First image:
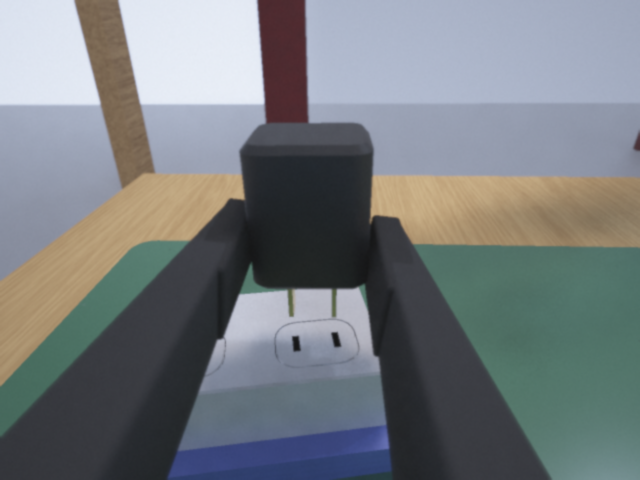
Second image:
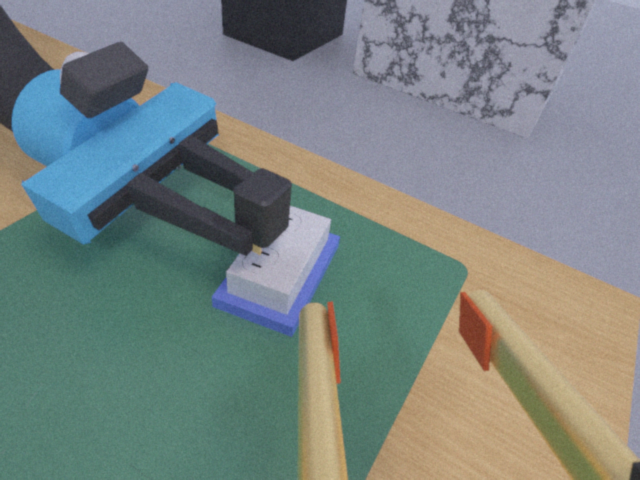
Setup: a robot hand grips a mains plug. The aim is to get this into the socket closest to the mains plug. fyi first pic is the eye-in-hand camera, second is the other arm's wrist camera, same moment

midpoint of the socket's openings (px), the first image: (316, 341)
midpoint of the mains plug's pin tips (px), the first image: (313, 311)
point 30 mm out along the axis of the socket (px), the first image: (314, 260)
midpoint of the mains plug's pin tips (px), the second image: (262, 247)
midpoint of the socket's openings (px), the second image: (260, 259)
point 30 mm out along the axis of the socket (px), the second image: (261, 227)
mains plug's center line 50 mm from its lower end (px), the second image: (263, 189)
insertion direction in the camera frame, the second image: [-0.12, 0.71, 0.69]
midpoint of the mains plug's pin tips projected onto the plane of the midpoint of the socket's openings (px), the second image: (262, 259)
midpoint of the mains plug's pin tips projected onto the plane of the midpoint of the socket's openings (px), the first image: (314, 340)

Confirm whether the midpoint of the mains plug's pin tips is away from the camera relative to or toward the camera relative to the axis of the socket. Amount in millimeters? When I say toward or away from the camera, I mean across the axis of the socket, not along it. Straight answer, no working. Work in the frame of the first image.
away, 0.6 mm

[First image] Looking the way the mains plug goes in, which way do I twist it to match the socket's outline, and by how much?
Counterclockwise, 9°

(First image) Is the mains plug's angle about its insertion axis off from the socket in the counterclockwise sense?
No.

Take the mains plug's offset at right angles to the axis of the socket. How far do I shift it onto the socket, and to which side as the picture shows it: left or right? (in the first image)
0.7 mm to the right

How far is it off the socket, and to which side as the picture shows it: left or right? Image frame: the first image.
0.7 mm to the left
